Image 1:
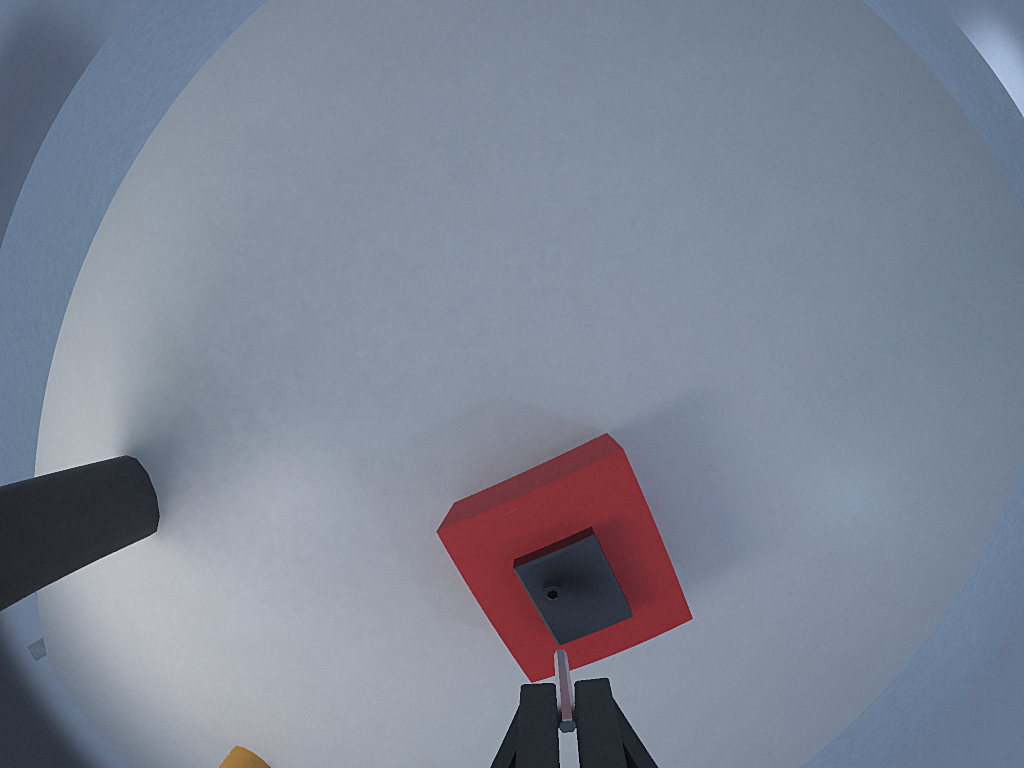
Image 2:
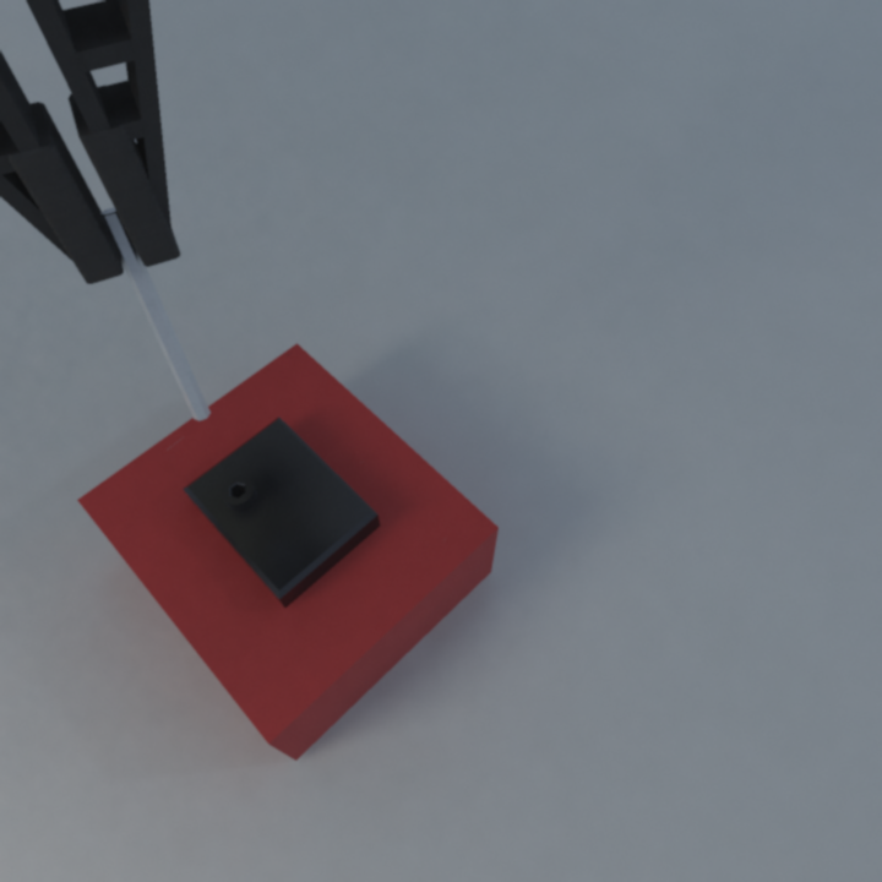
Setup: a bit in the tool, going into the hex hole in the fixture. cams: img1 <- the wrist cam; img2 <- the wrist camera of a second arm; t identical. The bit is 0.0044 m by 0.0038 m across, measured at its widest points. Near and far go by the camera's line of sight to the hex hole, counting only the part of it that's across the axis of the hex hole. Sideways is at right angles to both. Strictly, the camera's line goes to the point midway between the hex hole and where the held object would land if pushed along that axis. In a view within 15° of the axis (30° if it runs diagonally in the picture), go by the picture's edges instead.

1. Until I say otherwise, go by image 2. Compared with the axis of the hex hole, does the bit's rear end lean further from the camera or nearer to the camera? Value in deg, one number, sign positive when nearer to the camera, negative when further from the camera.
-22

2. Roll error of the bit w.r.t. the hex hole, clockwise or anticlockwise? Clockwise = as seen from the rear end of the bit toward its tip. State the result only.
Clockwise
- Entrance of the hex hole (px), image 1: [552, 595]
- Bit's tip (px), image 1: [560, 654]
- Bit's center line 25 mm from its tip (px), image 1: [563, 679]
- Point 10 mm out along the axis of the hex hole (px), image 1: [553, 607]
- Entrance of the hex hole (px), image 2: [237, 490]
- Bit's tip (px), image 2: [202, 416]
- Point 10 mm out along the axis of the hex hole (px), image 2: [229, 475]
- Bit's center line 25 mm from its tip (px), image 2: [165, 334]
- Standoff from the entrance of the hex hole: 42.0 mm
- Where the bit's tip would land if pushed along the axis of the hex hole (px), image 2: [242, 487]
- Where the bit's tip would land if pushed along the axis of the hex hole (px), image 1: [556, 594]
